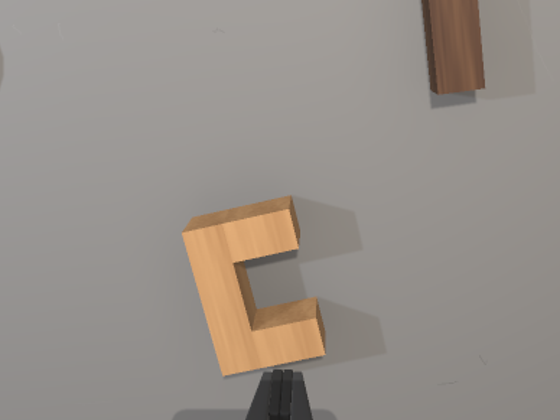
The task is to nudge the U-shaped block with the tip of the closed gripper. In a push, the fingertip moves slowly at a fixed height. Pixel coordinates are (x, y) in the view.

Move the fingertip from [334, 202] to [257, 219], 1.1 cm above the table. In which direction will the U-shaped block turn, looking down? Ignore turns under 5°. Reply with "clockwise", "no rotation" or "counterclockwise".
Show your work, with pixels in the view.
In the view, it goes mostly left.
The center of mass is at [249, 286].
The push's line passes above the center of mass.
Pushing left, above the center of mass, turns it counterclockwise.
Answer: counterclockwise
